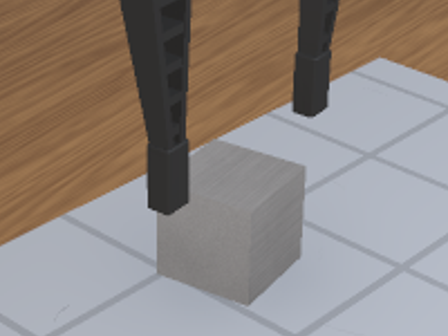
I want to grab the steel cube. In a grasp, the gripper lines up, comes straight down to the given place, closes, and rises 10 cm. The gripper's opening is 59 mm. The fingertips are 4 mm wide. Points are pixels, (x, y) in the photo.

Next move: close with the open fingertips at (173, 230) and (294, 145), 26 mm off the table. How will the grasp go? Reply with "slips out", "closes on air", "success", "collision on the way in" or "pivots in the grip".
success
